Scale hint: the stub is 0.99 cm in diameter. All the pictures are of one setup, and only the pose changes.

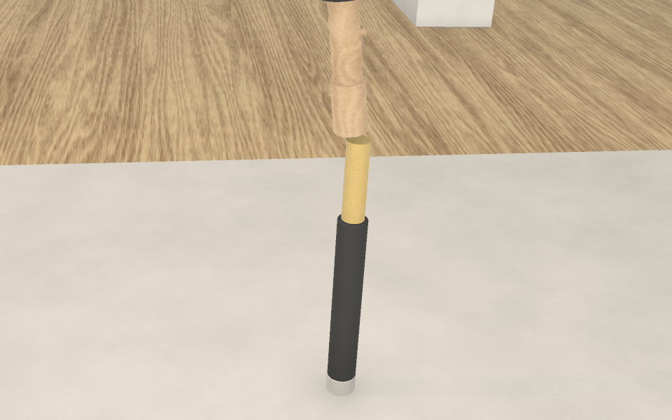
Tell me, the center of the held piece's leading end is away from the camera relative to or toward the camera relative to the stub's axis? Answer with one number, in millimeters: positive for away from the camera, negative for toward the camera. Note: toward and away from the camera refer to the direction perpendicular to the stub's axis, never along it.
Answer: +2.6
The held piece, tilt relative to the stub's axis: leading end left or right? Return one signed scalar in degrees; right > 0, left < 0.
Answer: +7

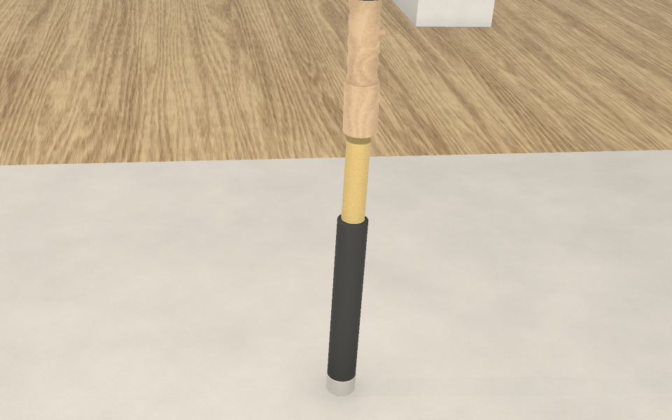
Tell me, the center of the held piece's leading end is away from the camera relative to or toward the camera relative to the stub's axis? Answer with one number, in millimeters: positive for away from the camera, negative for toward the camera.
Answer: +2.2
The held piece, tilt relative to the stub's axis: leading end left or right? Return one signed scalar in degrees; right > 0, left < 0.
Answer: +2

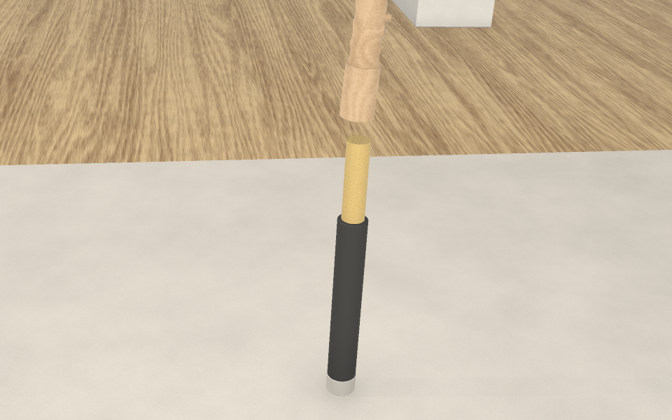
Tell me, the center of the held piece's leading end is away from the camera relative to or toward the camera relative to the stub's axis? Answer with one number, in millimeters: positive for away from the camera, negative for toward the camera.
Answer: +5.3
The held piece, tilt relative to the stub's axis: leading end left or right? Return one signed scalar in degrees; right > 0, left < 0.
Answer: -3

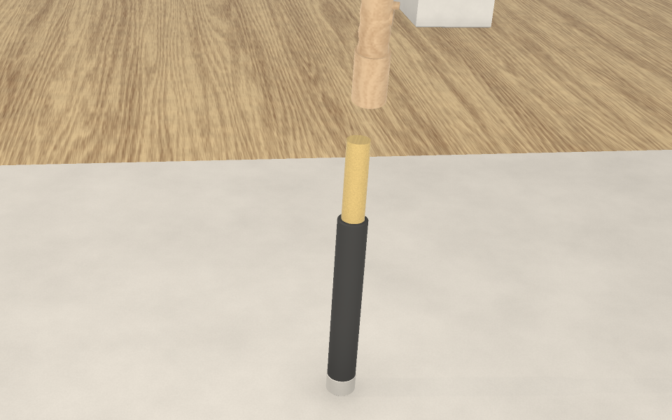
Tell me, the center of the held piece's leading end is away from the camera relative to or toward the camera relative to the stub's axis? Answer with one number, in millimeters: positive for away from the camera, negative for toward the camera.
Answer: +2.9

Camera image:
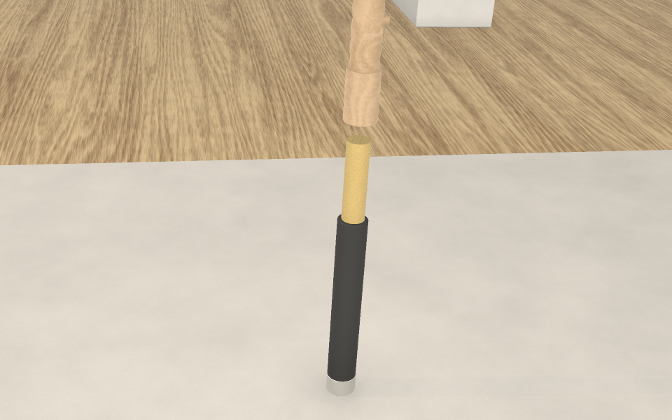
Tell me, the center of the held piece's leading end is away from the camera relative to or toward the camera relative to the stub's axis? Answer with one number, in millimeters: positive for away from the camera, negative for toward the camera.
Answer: 0.0
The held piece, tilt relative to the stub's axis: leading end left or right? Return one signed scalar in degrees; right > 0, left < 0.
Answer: 0

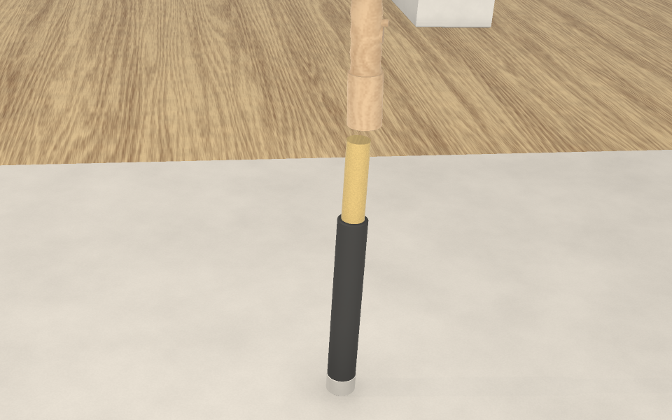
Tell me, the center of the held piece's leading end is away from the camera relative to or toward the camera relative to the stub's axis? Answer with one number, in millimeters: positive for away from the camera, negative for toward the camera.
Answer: -1.7
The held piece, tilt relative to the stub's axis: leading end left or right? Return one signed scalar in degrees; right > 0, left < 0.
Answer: +3
